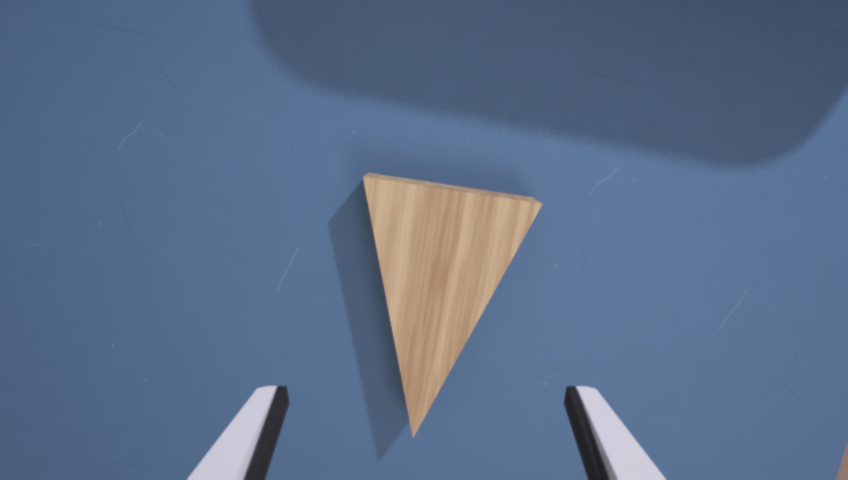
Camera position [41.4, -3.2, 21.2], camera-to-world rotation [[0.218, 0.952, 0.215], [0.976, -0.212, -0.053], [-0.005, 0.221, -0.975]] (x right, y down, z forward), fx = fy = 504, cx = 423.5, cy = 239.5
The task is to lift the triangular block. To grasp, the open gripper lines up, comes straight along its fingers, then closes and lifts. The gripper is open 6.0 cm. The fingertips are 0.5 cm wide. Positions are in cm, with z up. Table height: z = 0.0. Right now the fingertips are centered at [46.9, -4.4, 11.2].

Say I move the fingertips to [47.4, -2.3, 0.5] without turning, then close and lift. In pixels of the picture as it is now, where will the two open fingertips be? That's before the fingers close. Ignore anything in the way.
[406, 262] and [547, 262]

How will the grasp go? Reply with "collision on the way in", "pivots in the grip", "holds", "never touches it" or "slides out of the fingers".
collision on the way in

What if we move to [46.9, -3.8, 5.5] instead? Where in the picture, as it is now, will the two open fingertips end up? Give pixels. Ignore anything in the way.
[353, 299] and [536, 299]

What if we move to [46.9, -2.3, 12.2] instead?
[380, 399] and [687, 399]
